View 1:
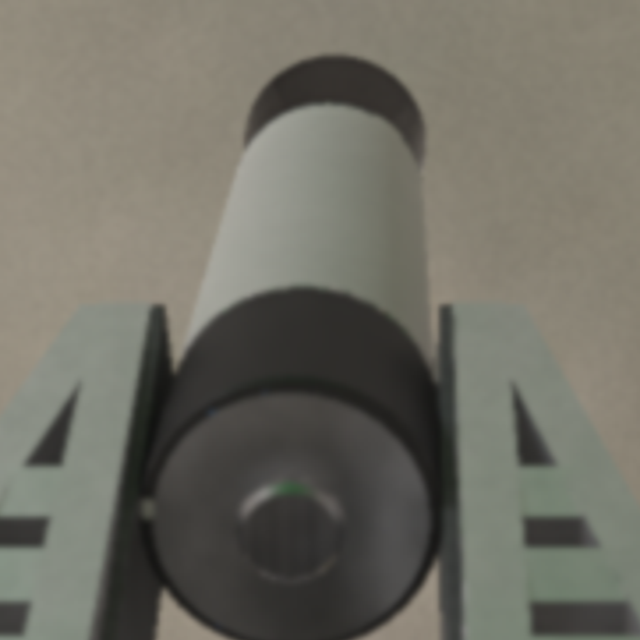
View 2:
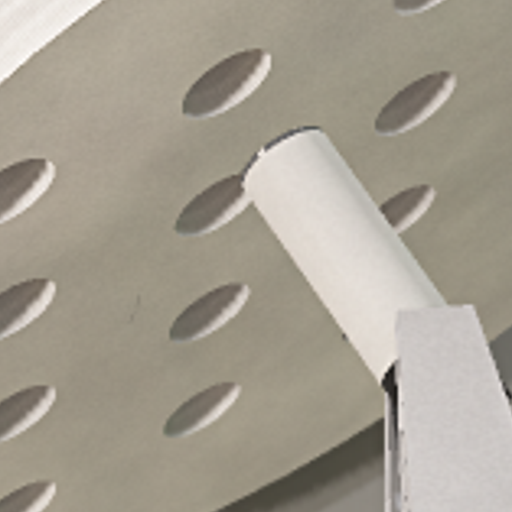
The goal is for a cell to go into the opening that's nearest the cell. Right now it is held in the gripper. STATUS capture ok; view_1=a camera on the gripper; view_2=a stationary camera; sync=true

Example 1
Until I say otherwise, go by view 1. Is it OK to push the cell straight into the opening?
Yes. It's lined up and straight, so guide it straight in.
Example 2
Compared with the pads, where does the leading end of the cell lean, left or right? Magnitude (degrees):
0°
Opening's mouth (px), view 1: (335, 143)
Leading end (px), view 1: (329, 191)
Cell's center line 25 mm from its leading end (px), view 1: (314, 316)
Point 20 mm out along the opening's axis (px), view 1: (325, 221)
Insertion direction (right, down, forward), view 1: [0.00, -0.24, 0.97]
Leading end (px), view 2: (280, 156)
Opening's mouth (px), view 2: (226, 84)
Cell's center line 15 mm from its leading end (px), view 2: (335, 233)
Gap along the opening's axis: 14 mm
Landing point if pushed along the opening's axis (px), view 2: (229, 83)
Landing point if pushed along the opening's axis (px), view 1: (335, 138)
